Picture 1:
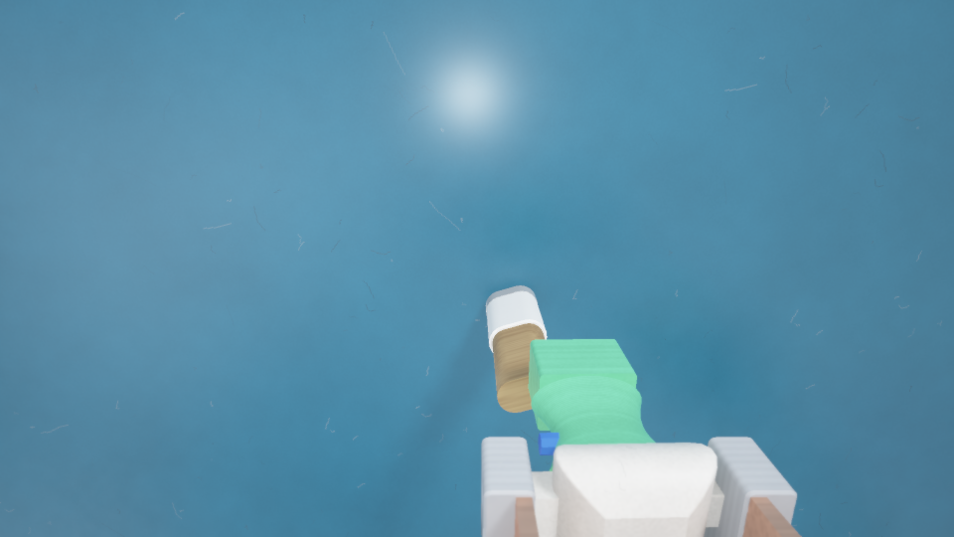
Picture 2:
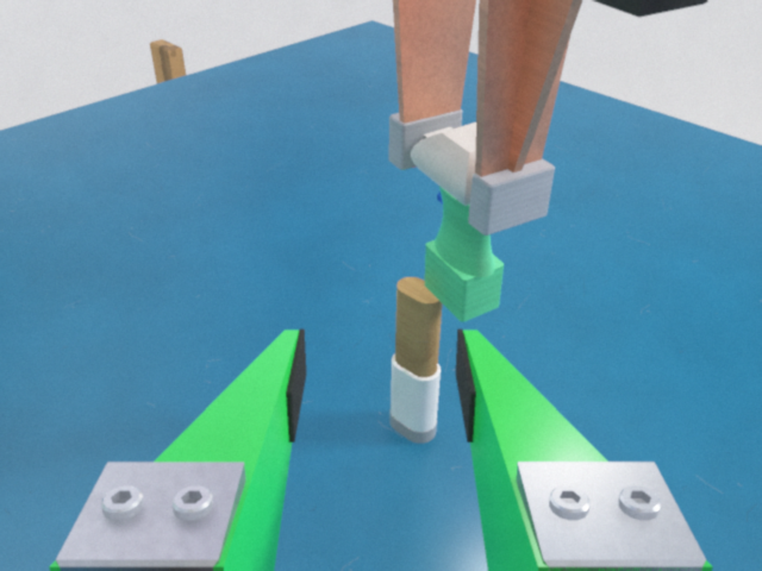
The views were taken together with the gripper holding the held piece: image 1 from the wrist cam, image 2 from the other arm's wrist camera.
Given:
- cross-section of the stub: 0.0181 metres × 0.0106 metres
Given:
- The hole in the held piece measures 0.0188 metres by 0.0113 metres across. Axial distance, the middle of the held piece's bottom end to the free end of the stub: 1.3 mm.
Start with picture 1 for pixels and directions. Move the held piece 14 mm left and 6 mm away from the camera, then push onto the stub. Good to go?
Not yet. Swing the held piece's tail end 3° towards the camera, pivoting on its leading end. Turn it 17° counterclockwise, as seen from its tail end. Then make that move, and slide it straight on.
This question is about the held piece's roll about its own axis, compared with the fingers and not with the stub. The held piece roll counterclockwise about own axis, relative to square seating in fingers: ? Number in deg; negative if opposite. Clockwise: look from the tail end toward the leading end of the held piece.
0
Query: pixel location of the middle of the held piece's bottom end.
[571, 364]
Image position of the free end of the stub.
[528, 393]
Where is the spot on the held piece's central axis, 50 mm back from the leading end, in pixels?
[623, 496]
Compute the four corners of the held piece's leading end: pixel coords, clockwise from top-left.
[530, 339], [616, 338], [611, 389], [527, 390]
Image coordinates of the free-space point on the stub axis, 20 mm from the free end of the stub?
[536, 434]
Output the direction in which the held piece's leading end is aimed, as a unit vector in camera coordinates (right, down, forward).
[-0.03, -0.35, 0.94]
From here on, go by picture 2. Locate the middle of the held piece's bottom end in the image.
[460, 296]
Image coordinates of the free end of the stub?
[419, 289]
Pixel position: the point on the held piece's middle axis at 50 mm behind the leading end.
[470, 171]
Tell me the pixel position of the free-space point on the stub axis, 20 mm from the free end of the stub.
[422, 243]
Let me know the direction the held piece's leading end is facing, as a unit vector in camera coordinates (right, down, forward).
[0.01, 0.77, 0.63]
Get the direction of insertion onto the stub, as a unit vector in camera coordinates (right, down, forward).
[-0.01, 0.80, 0.60]
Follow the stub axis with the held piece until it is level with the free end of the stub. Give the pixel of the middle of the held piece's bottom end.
[460, 298]
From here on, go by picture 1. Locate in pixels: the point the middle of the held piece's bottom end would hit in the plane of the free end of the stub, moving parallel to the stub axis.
[570, 362]
